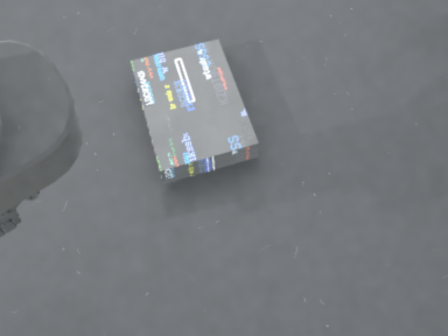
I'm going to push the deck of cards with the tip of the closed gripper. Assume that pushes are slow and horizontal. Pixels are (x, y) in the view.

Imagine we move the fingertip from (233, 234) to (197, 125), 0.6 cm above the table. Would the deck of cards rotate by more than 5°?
No.
